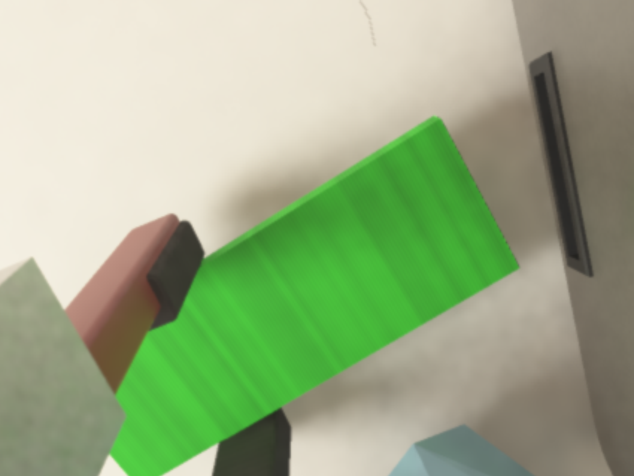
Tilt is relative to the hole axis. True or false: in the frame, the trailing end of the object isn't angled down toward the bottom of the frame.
False
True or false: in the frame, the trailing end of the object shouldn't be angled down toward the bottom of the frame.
True
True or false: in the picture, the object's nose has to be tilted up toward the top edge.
False
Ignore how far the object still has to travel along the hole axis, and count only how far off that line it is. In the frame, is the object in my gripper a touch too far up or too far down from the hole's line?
down
